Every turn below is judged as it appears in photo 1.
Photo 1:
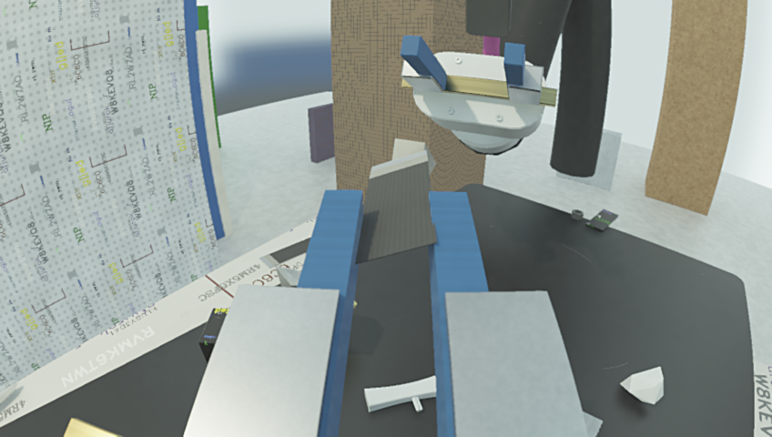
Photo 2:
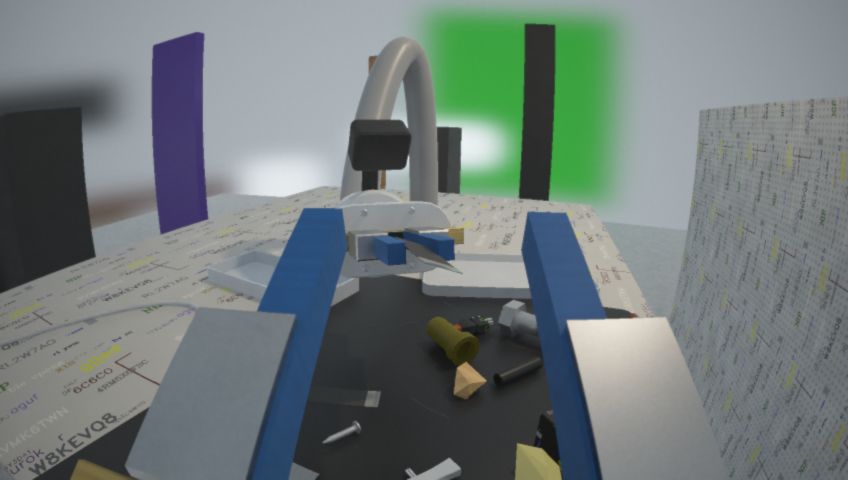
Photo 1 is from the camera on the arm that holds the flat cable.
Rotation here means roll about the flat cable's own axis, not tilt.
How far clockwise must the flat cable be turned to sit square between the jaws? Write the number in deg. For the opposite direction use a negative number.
20
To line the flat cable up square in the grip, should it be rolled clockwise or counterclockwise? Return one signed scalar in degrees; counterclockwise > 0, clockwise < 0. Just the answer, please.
-20
